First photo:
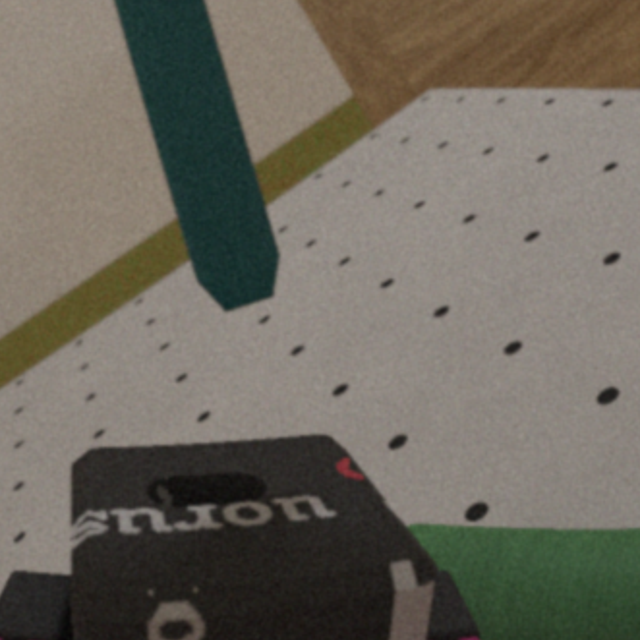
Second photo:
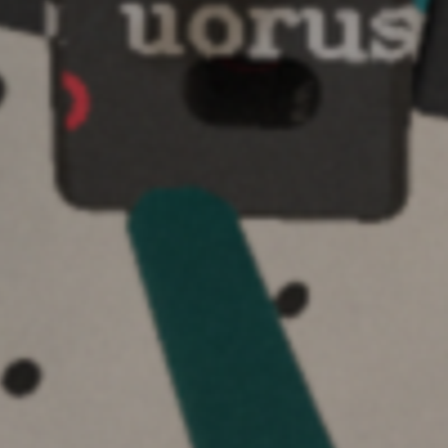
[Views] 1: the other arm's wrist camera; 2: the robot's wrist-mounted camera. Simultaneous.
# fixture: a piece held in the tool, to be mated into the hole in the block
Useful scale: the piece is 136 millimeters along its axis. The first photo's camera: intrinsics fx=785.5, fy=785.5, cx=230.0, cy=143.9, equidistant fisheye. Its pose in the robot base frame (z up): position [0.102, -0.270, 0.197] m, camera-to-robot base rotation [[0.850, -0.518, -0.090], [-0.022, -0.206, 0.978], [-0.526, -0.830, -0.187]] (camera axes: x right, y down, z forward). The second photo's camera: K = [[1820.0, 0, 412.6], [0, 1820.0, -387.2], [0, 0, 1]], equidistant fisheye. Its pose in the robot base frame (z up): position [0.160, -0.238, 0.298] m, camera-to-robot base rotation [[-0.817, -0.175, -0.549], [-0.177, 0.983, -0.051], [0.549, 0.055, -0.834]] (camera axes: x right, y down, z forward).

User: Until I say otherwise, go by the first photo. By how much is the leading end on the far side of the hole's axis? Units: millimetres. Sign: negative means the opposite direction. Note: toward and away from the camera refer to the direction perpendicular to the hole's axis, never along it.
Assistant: 2.7
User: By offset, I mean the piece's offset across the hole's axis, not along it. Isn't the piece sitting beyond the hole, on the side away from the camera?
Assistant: Yes
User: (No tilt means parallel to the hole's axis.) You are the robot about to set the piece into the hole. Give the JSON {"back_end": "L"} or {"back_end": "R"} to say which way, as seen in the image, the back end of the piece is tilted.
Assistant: {"back_end": "L"}
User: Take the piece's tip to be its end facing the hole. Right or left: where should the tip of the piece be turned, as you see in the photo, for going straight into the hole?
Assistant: left
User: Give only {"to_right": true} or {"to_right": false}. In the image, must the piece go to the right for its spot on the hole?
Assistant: {"to_right": false}
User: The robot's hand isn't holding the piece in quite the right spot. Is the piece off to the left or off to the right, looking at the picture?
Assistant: It's off to the right.
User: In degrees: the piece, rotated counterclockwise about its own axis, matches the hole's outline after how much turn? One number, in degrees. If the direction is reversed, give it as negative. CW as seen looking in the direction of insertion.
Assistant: 0
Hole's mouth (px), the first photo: (207, 489)
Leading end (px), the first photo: (249, 303)
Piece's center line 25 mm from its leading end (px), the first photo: (181, 76)
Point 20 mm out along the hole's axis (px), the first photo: (207, 318)
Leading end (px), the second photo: (173, 198)
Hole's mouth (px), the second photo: (251, 92)
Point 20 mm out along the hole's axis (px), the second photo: (230, 175)
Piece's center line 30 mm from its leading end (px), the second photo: (243, 396)
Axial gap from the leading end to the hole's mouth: 21.0 mm
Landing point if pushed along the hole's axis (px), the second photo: (201, 108)
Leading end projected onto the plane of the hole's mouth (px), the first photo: (246, 478)
